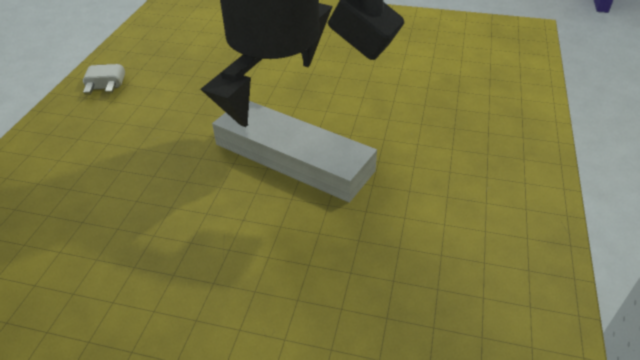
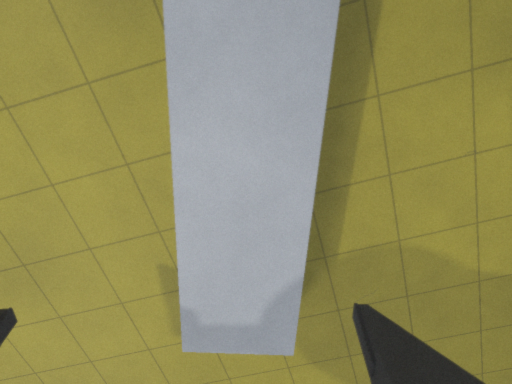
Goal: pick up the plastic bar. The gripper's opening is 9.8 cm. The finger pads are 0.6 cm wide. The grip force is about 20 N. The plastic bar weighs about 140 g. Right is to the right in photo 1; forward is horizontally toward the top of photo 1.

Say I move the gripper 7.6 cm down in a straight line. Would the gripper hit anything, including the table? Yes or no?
Yes
